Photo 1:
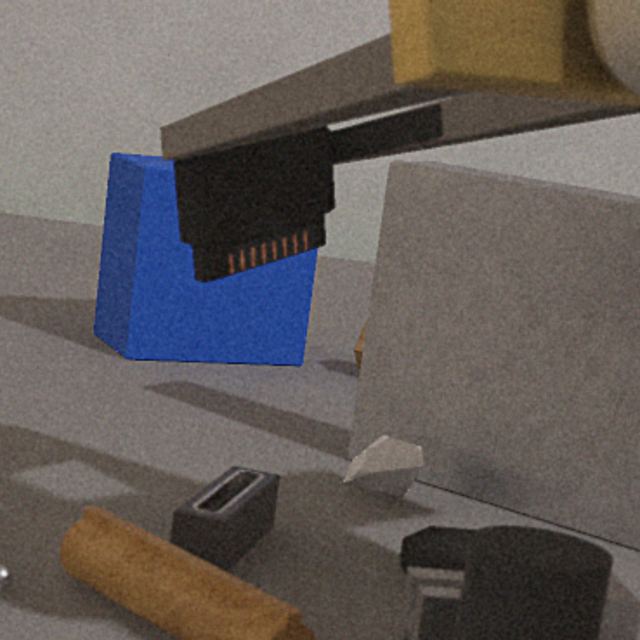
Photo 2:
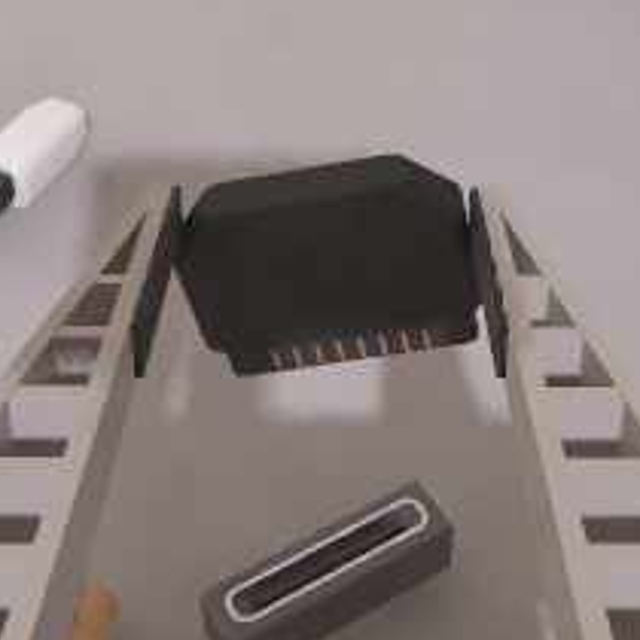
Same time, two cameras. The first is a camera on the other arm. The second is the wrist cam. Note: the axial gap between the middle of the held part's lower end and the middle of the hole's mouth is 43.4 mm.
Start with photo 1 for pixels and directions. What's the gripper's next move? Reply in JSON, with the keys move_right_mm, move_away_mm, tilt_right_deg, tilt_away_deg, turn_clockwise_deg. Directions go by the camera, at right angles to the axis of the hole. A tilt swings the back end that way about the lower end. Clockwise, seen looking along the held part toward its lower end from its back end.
{"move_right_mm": -0.9, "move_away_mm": -4.2, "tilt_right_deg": 11, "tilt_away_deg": 7, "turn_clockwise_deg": -31}
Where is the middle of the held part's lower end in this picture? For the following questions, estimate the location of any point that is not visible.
(262, 262)
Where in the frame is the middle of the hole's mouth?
(229, 490)
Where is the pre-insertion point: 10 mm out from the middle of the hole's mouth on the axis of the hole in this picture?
(235, 440)
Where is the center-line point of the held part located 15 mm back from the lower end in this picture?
(256, 182)
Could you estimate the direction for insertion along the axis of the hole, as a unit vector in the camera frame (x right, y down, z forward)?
[-0.11, 0.95, 0.28]
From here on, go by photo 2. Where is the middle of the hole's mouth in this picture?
(329, 558)
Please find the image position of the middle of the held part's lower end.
(355, 349)
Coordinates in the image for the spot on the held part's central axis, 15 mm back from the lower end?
(327, 264)
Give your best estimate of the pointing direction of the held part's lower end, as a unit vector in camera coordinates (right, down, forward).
[0.21, 0.75, 0.63]
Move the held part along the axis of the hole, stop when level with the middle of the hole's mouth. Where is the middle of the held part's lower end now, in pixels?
(353, 543)
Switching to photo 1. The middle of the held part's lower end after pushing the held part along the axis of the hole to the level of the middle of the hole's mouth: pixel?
(234, 485)
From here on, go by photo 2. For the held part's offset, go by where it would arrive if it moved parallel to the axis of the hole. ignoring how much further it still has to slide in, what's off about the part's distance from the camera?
it's too far
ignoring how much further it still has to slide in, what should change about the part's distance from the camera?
make it closer
